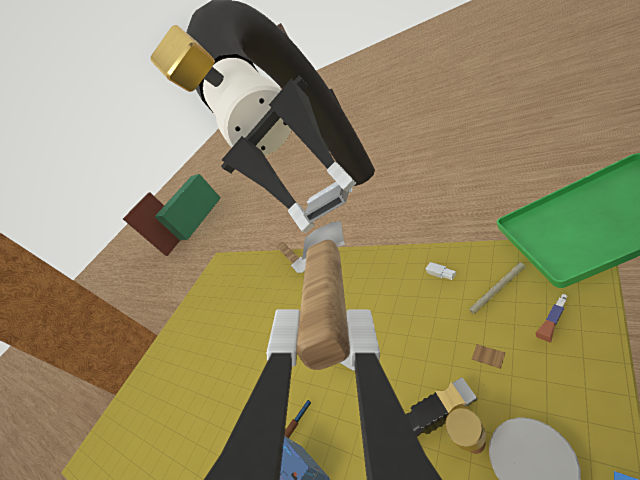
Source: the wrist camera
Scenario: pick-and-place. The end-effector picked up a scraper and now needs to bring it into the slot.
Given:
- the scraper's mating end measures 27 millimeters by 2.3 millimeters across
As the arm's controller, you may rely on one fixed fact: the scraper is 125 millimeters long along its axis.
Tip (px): (323, 227)
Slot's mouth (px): (324, 209)
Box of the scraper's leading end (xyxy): [314, 222, 332, 231]
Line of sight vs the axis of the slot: 23°
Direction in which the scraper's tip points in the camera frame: [0.01, -0.39, 0.92]
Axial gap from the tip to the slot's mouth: 21.4 mm
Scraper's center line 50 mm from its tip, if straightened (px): (309, 264)
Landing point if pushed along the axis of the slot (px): (327, 215)
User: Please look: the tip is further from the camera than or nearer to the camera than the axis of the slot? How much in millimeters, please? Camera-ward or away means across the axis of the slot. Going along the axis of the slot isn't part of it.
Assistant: Further, 3.6 mm
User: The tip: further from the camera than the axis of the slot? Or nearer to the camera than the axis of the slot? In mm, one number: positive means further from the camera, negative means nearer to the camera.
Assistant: 3.6
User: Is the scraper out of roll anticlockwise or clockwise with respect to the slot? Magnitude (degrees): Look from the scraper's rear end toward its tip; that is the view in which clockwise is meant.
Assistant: Clockwise, 7°
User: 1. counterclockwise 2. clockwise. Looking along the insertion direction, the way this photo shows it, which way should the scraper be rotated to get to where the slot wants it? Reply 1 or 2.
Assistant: 1
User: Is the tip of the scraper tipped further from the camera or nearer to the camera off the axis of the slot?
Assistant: Further
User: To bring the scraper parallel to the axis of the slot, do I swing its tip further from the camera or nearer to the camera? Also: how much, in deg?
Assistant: Nearer, 7°
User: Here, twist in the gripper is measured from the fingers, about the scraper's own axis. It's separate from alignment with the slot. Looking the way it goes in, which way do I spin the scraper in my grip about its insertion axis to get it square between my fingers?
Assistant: Clockwise
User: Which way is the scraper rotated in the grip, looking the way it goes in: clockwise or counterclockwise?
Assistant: counterclockwise
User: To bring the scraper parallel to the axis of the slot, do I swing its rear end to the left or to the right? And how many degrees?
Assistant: Left, 7°
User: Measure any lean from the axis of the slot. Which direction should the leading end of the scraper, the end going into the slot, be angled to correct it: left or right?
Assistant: right
